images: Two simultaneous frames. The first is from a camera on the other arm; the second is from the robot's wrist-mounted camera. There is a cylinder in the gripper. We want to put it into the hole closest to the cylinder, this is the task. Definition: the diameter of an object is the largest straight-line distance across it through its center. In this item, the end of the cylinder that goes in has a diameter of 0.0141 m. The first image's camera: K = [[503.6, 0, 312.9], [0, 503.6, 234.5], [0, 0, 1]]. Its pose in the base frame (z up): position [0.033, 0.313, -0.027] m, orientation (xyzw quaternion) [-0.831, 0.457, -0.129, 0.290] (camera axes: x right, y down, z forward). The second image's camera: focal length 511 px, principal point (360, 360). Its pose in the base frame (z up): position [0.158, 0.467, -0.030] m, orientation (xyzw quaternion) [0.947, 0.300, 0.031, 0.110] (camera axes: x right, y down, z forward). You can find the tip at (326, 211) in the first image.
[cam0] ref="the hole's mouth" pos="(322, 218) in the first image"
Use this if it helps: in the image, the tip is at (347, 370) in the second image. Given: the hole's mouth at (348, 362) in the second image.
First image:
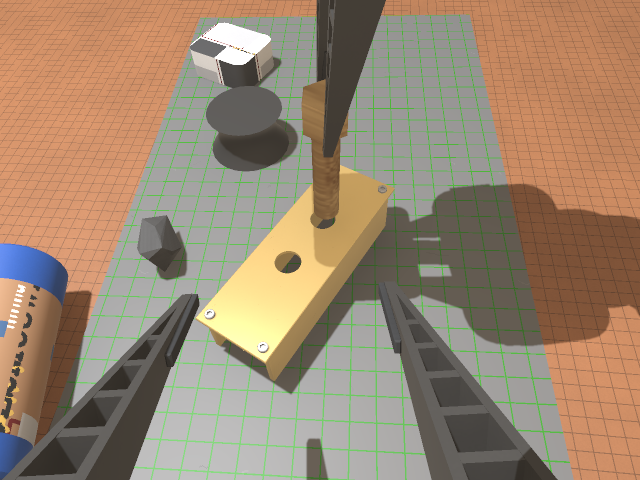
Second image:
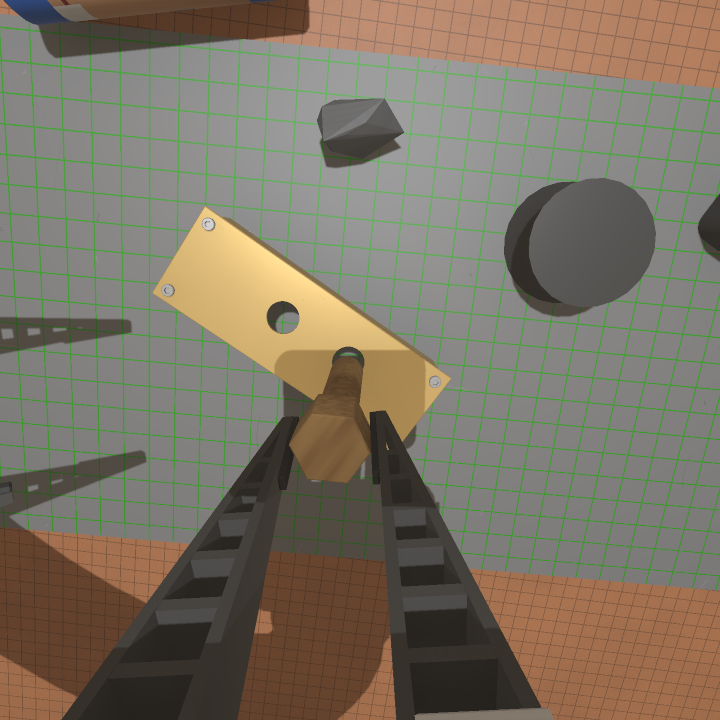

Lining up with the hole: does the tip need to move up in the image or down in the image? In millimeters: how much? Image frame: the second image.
2.2 mm up
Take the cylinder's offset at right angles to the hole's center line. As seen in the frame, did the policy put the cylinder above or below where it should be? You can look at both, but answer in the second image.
Below
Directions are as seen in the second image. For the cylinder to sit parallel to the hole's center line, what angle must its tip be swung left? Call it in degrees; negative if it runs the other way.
2
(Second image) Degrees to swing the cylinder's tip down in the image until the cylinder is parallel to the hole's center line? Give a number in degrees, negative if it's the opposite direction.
1
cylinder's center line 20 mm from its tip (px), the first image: (326, 188)
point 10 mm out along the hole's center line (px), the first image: (322, 207)
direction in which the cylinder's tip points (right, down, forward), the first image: [0.03, 0.58, 0.82]
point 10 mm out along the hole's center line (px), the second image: (347, 367)
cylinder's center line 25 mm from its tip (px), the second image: (343, 388)
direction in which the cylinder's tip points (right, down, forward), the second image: [0.04, -0.25, 0.97]
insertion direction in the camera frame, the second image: [0.01, -0.23, 0.97]
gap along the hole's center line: 6.8 mm
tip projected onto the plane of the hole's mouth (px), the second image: (347, 367)
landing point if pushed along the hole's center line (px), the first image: (326, 219)
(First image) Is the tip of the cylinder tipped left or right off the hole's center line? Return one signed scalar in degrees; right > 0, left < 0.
-1
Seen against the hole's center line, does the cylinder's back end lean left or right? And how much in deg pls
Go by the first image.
1° right
